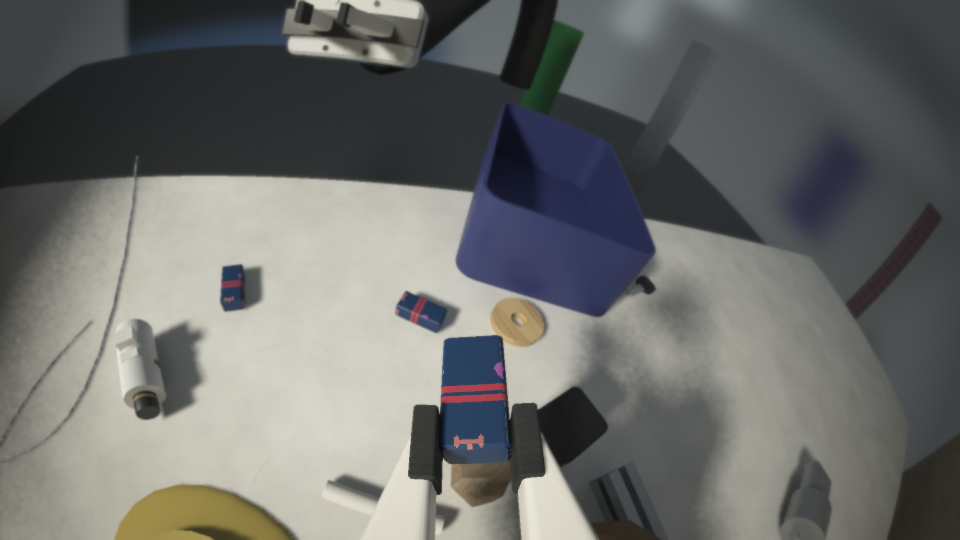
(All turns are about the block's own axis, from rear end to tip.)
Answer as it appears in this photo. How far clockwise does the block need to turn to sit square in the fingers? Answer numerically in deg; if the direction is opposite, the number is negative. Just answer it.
4.0
